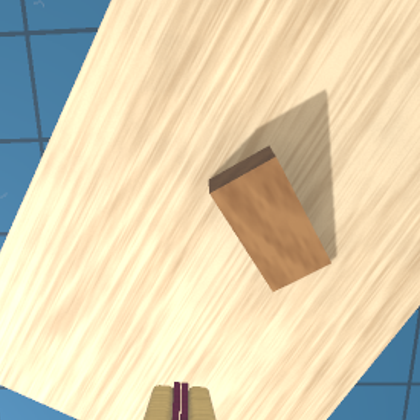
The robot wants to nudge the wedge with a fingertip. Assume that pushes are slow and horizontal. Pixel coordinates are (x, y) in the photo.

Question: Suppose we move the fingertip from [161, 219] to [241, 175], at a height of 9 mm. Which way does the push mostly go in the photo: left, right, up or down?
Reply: right

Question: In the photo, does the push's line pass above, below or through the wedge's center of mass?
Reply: Above it

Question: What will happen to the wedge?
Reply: It slides, and turns clockwise by about 30° (seen from above).
